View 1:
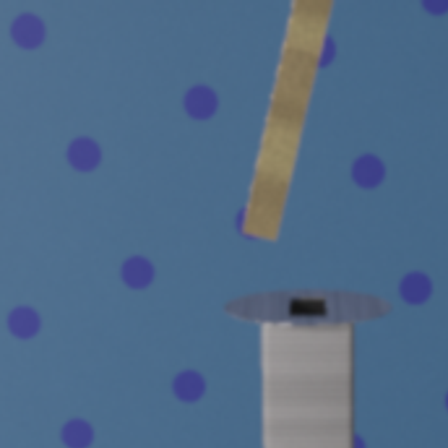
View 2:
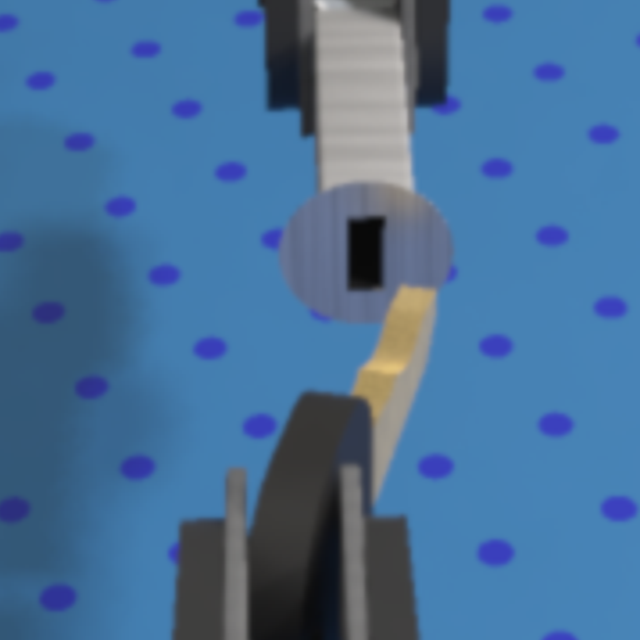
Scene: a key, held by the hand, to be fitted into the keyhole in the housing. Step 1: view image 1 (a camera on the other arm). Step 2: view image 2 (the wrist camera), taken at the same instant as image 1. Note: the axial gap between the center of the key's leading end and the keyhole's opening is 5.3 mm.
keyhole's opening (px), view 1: (307, 307)
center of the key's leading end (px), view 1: (259, 233)
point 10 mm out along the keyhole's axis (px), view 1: (306, 164)
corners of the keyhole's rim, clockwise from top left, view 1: (289, 298), (325, 298), (326, 316), (289, 316)
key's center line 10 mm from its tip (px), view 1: (291, 93)
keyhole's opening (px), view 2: (366, 253)
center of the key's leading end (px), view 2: (418, 299)
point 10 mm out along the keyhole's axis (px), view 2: (370, 343)
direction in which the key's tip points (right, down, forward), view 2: [0.24, -0.55, 0.80]
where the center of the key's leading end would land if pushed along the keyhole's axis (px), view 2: (414, 253)
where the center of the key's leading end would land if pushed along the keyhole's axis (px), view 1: (260, 307)
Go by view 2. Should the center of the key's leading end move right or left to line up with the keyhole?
left
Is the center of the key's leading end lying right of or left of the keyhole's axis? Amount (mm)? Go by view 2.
3.4 mm right
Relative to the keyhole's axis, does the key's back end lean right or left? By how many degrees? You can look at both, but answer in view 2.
13° left
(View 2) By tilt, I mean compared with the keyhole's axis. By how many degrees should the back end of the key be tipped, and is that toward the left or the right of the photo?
13°, toward the right.
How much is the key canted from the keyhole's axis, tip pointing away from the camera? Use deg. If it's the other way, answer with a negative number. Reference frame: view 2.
7
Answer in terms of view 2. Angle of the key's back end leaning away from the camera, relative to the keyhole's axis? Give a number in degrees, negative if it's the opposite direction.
-7
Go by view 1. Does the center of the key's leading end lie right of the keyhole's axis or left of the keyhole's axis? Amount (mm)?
3.4 mm left
